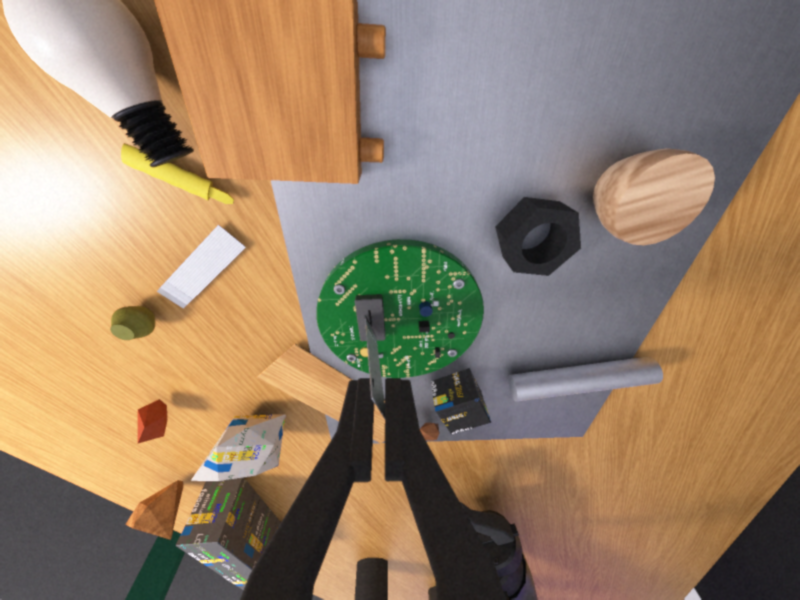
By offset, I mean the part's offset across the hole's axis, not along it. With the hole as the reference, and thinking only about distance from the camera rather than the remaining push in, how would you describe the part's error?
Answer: Further from the camera than the target
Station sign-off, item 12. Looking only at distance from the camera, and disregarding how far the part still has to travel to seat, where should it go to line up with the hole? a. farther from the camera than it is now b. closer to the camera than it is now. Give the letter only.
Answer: b
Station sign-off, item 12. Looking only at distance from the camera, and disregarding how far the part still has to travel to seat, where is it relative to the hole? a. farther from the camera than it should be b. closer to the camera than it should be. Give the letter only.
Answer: a
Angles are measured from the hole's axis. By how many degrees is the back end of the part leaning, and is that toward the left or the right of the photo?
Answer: 6°, toward the right.
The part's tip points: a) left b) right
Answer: a
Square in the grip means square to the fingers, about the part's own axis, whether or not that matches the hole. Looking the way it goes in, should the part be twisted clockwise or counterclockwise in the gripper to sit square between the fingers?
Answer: It should be twisted clockwise in the gripper.
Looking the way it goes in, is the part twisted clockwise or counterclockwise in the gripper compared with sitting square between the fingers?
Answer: It's twisted counterclockwise in the gripper.
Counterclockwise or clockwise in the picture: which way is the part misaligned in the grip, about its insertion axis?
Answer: counterclockwise
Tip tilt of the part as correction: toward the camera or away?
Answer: As correction, the tip should be tilted 7° toward the camera.
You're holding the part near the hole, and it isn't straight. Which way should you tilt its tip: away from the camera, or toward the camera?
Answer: toward
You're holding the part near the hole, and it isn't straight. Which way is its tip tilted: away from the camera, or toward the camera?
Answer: away
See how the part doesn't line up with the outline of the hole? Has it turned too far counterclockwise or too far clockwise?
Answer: counterclockwise
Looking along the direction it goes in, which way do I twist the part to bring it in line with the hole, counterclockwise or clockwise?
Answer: Twist it 18° clockwise.
